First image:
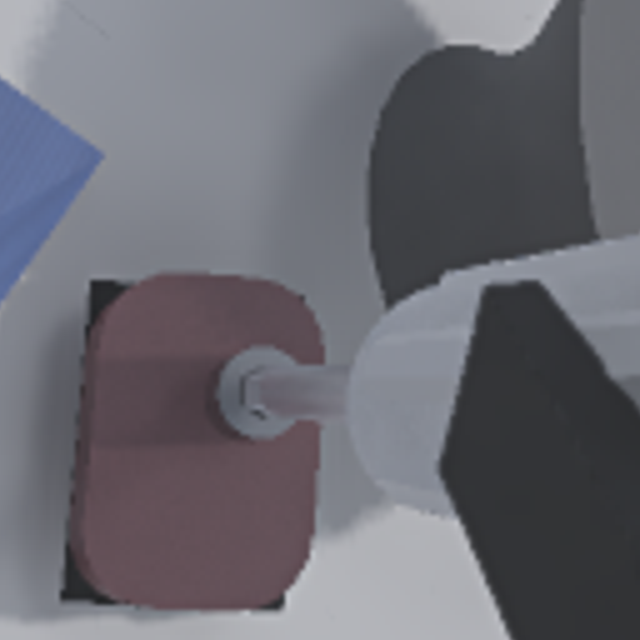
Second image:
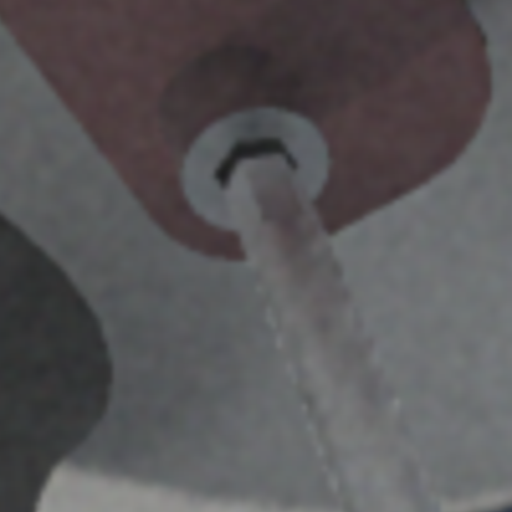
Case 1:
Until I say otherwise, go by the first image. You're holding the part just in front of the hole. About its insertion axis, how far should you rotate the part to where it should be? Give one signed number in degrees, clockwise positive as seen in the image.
+7°

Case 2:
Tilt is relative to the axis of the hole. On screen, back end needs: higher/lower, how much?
Higher, 6°

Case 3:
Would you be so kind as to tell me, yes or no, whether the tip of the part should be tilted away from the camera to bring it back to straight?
No

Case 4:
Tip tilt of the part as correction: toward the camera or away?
As correction, the tip should be tilted 3° toward the camera.

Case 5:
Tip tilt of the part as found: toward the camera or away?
As found, the tip is tilted 3° away from the camera.
